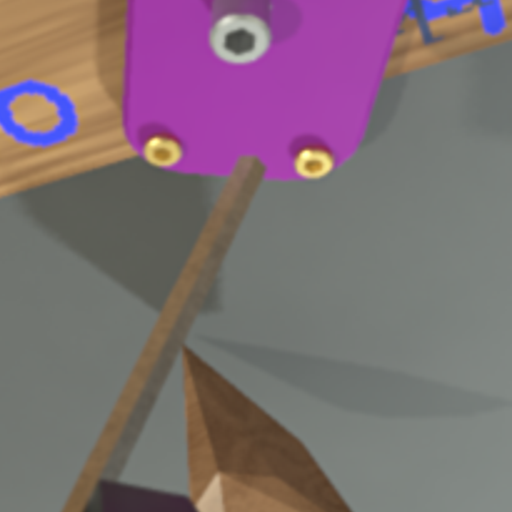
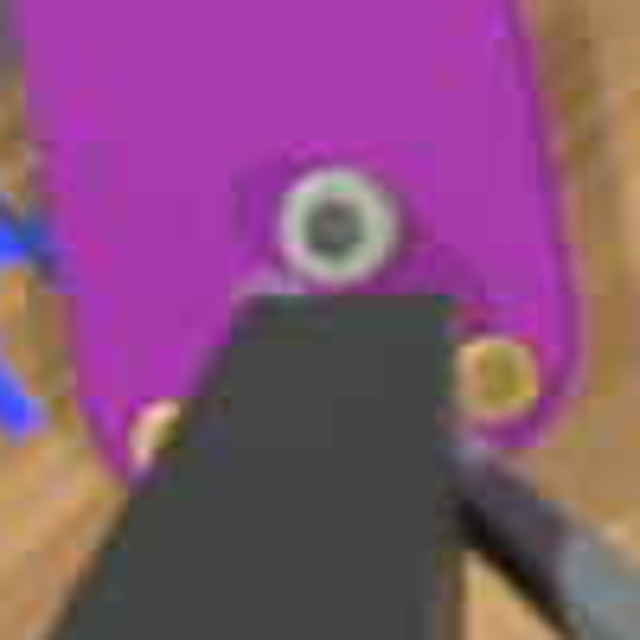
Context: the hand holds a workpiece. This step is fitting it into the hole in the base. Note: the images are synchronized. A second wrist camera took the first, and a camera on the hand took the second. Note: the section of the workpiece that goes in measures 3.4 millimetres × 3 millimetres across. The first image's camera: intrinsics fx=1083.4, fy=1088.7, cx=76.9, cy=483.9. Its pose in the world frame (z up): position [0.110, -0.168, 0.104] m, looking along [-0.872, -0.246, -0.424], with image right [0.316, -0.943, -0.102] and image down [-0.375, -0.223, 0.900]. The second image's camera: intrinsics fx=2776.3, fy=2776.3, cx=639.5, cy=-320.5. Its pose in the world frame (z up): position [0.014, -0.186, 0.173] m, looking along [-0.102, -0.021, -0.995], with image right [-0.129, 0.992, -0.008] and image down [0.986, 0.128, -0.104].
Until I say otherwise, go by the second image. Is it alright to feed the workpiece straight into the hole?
Not yet. Tilt the workpiece's back end 18° to the left and 3° toward the top of the picture, pivoting on its tip. Twist it 11° anticlockwise, as seen from its back end. Move the workpiece 1 mm to the right and 2 mm toward the top of the picture. Then push it straight in.
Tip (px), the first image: (251, 166)
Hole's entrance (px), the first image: (239, 41)
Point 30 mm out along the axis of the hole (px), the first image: (227, 269)
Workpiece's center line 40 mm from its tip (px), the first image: (96, 482)
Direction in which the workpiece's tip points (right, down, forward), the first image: [0.39, -0.78, 0.48]
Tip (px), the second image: (265, 301)
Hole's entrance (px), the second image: (333, 229)
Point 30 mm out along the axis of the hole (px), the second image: (259, 288)
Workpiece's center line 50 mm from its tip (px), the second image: (525, 536)
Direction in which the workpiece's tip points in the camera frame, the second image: [-0.30, 0.05, 0.95]
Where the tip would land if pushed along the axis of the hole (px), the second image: (311, 263)
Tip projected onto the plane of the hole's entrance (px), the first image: (257, 30)
